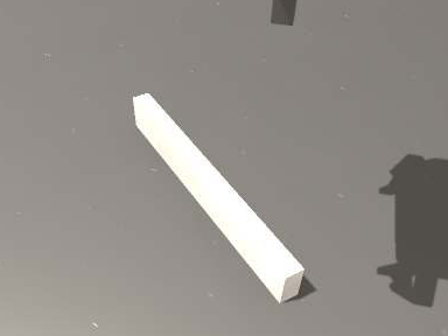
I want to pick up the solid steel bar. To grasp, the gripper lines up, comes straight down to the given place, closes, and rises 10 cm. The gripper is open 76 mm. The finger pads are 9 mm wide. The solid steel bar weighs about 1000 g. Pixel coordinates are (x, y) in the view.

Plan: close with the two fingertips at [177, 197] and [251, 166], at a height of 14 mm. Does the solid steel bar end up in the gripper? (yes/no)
yes
